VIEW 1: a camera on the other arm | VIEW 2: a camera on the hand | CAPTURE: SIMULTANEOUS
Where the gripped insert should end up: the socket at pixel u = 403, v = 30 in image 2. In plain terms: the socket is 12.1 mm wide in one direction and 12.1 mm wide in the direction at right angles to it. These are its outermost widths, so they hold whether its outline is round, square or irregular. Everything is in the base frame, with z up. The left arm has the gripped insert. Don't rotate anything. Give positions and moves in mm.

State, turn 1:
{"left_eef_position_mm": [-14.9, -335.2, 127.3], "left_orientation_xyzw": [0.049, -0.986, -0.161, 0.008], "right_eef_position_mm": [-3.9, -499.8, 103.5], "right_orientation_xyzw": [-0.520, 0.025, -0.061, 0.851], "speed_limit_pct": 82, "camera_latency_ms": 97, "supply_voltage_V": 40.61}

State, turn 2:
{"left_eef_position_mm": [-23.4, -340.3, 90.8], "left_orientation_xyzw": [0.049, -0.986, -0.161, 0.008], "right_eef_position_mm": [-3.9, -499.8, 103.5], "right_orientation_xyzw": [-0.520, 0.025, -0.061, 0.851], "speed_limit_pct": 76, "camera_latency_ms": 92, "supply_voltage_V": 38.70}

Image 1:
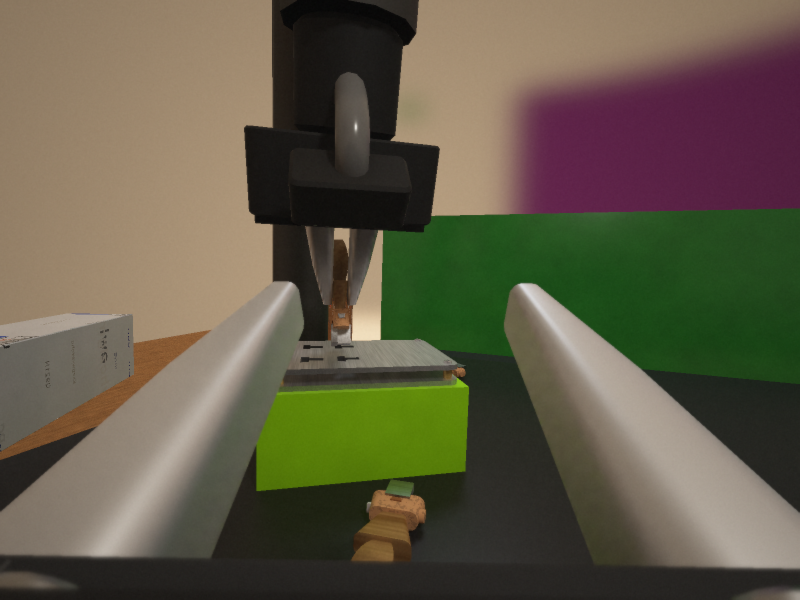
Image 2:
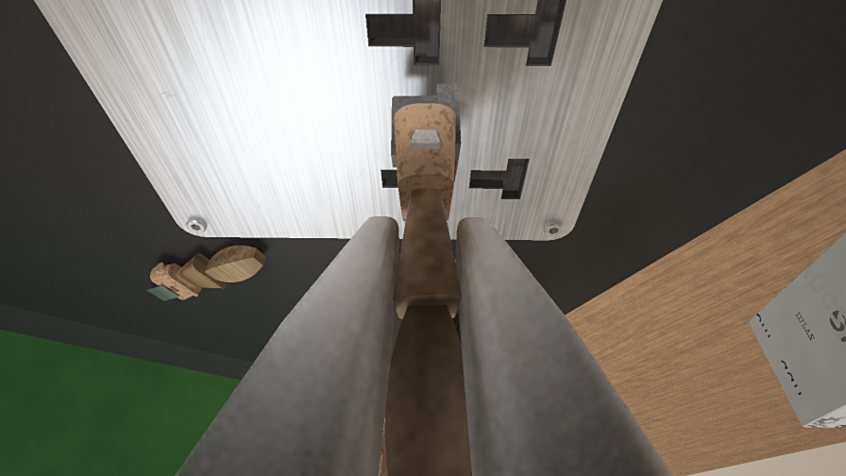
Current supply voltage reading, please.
38.70 V
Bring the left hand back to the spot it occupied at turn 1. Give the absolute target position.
[-14.9, -335.2, 127.3]
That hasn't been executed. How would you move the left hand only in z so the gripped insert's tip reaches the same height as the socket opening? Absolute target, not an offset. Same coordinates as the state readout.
[-23.4, -340.3, 84.5]
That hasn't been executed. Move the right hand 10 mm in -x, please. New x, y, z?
[-13.9, -499.8, 103.5]
